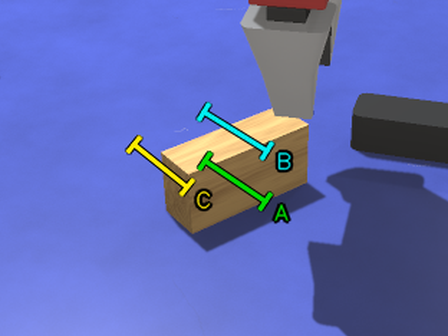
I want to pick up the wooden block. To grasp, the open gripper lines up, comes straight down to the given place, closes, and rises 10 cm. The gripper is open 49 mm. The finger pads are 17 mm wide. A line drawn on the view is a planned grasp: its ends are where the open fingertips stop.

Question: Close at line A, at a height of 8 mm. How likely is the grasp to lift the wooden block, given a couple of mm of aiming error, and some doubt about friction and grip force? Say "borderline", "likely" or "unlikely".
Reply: likely
